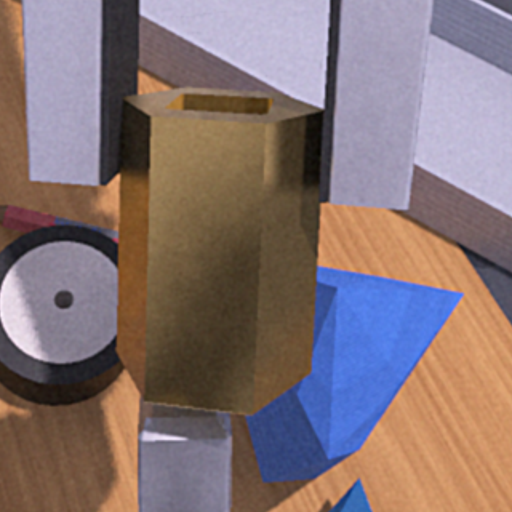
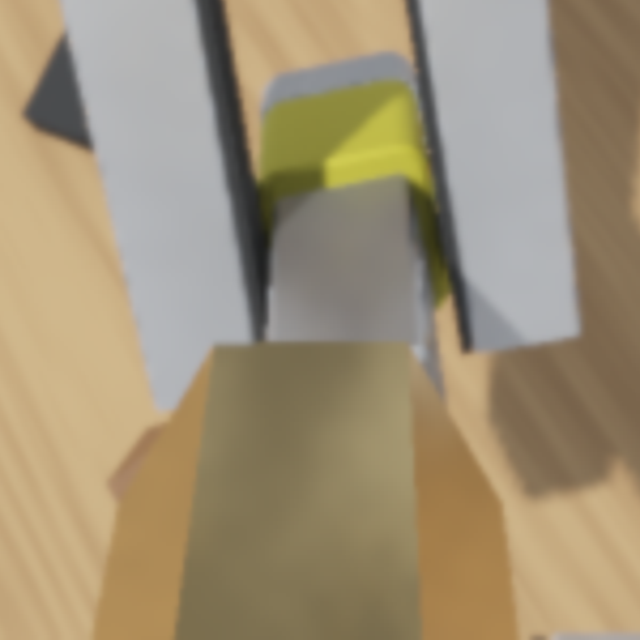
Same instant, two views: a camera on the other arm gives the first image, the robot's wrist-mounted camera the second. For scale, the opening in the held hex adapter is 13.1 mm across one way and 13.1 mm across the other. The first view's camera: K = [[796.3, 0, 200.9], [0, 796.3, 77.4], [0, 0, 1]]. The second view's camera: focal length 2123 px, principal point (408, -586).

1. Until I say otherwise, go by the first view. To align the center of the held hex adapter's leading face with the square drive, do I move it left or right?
left
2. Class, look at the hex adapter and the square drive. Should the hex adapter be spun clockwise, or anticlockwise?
anticlockwise
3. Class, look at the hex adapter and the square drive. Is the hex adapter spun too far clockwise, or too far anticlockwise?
clockwise
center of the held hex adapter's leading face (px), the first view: (211, 364)
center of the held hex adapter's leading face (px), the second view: (310, 502)
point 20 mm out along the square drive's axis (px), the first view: (184, 264)
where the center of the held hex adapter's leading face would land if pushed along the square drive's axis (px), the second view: (310, 466)
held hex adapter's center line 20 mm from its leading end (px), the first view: (217, 225)
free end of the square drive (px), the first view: (184, 398)
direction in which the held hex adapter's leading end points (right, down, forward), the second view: [-0.03, -0.05, 1.00]
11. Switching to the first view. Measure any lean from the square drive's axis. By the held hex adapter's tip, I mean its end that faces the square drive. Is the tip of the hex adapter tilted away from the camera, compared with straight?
No
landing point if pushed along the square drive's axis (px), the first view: (211, 398)
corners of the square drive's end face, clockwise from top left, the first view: (147, 377), (219, 376), (223, 420), (145, 421)
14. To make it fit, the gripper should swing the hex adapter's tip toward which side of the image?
Right
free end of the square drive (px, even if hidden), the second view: (362, 457)
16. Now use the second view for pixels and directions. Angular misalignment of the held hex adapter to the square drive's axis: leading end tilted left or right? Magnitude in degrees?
1.1 degrees right
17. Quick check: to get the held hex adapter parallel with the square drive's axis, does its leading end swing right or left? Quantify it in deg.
1.1 degrees left
